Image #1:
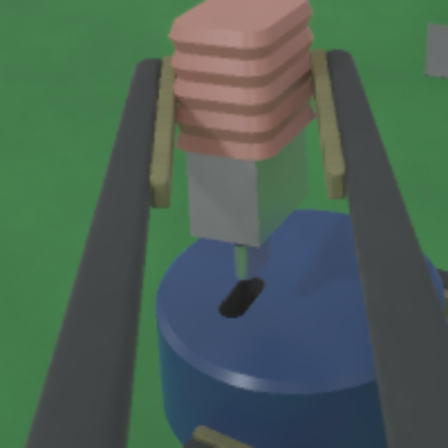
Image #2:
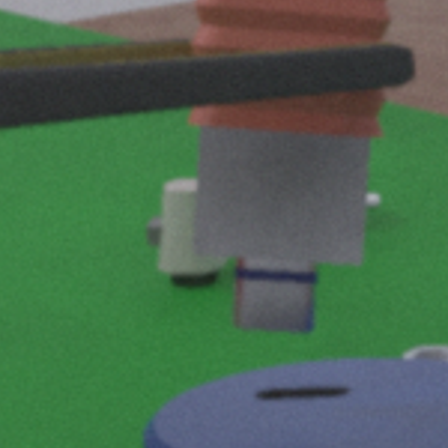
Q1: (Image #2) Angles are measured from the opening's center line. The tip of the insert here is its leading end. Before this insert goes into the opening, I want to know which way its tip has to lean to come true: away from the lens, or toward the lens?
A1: Away from the lens
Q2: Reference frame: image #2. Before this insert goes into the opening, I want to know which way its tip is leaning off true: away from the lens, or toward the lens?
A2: Toward the lens
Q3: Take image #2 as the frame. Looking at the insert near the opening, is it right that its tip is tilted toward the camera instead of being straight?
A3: Yes
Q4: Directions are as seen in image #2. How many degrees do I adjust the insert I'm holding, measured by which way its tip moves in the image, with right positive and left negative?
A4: 7°
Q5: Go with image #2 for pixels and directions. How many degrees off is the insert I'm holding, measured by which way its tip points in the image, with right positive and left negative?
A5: -7°
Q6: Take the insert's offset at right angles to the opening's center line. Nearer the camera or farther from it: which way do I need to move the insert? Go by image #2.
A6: Farther from it.
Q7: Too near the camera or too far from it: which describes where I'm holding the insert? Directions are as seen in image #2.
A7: Too near the camera.
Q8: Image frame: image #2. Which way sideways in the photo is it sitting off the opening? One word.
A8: left
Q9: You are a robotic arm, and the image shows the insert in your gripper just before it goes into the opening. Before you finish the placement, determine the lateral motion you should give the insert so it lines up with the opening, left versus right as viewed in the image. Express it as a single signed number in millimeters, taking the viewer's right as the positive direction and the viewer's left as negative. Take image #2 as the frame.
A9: +3.0 mm
